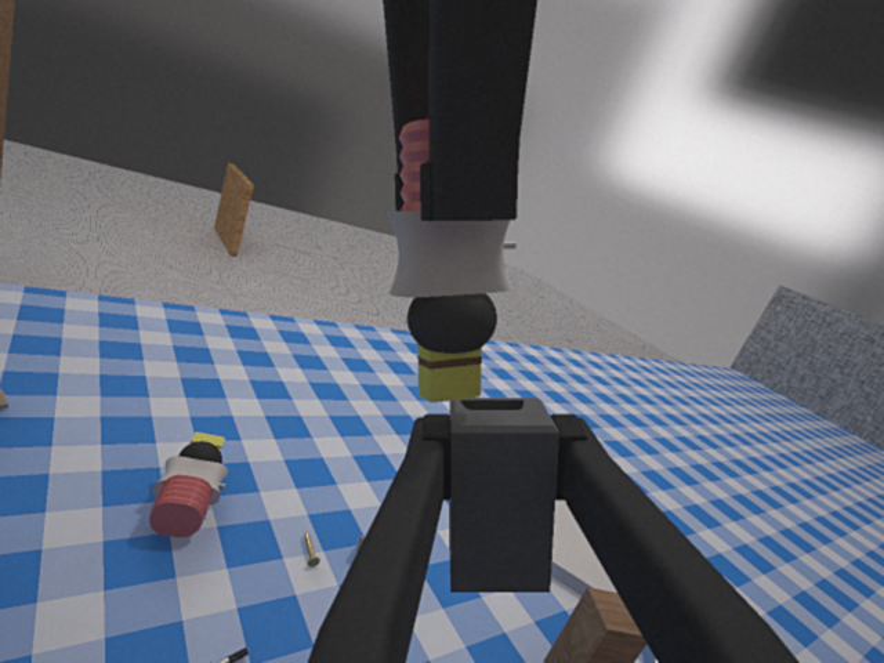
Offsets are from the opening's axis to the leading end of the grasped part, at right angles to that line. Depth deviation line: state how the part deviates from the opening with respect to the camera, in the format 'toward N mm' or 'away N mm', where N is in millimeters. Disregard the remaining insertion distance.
toward 11 mm

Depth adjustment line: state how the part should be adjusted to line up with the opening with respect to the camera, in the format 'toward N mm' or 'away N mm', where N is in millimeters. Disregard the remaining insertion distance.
away 11 mm

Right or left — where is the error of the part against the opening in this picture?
Left

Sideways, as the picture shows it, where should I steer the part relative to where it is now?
Further right

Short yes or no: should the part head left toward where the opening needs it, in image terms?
No

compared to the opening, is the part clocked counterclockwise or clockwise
counterclockwise

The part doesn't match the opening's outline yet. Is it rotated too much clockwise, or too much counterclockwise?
It's rotated too much counterclockwise.
